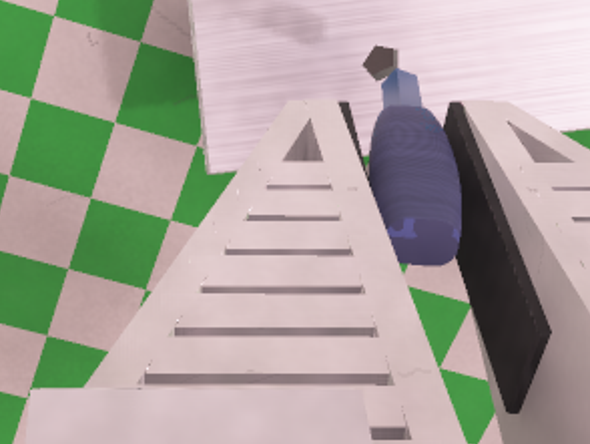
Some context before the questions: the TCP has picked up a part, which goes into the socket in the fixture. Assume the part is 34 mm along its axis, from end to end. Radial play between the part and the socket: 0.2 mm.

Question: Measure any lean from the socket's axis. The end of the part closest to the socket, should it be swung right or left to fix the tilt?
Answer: It should be swung left.
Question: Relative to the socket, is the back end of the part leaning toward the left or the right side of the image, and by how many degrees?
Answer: Toward the left side, 11 degrees
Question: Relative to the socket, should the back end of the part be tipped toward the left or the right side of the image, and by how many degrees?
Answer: Toward the right side, 11 degrees
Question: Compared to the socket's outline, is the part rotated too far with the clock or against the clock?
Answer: with
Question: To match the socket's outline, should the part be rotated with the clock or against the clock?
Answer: against
